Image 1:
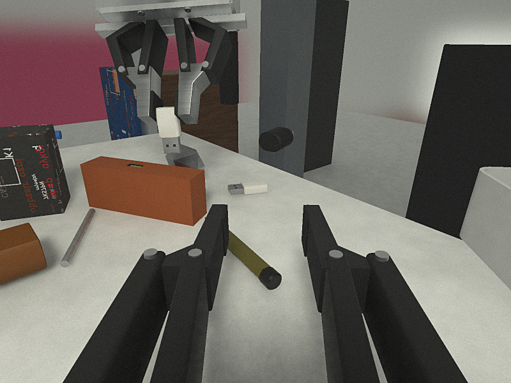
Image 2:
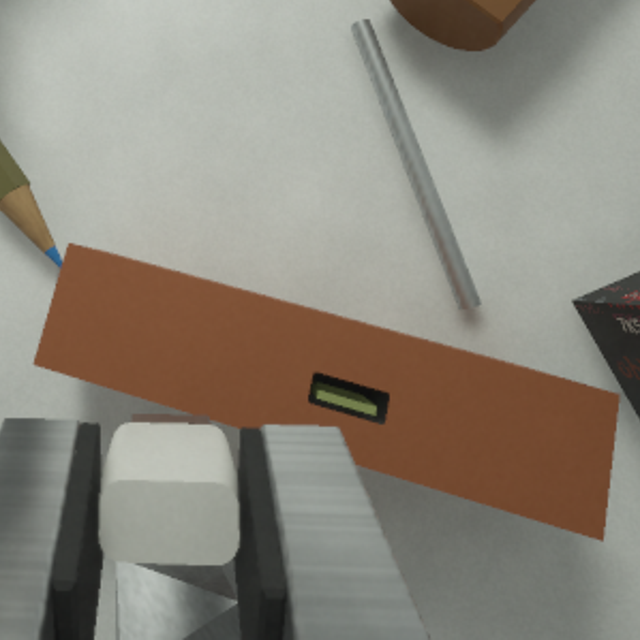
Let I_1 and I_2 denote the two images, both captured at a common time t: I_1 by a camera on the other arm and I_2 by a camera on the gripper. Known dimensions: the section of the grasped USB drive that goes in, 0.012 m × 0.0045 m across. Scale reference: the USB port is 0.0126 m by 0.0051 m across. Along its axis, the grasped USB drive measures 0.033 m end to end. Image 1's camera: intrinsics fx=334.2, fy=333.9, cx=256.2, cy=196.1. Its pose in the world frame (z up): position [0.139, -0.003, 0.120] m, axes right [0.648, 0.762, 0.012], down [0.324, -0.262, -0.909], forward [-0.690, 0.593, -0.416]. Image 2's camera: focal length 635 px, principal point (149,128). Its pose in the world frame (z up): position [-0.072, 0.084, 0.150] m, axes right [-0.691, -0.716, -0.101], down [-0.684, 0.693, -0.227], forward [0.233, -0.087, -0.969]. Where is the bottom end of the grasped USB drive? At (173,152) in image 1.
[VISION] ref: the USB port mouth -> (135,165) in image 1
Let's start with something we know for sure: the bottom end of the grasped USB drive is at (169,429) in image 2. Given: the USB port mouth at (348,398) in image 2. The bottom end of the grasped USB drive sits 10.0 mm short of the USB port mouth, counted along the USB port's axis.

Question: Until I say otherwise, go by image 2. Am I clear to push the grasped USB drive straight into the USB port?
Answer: Not yet. Swing the grasped USB drive's rear end 4 deg to the left and 3 deg toward the top of the picture, pivoting on its tip. Turn it 14 deg clockwise, as seen from its rear end. Move the grasped USB drive 2.88 cm to the right and 0.33 cm toward the top of the picture. Then slide it straight in.

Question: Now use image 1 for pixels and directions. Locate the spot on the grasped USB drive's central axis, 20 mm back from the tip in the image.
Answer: (169,125)

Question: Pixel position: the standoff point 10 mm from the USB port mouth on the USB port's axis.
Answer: (133,152)

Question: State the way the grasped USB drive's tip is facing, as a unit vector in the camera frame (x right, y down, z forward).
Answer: [0.05, 0.93, 0.36]

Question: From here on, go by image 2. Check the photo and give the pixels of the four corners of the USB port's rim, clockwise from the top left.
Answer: (313,371), (390,393), (384,425), (307,402)

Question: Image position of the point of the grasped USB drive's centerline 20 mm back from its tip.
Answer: (169,477)

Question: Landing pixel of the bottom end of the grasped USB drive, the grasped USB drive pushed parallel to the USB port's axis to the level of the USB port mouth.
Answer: (174,415)

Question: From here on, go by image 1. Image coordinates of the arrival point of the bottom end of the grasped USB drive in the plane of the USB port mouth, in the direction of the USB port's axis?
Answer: (174,165)
